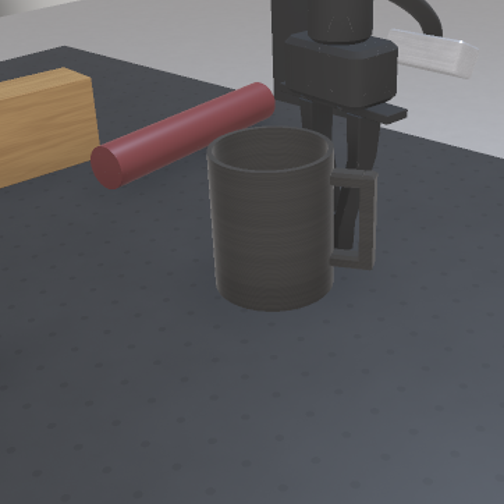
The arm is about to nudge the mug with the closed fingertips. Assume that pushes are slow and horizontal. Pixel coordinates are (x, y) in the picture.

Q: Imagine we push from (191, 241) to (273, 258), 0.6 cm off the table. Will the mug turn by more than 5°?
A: Yes.
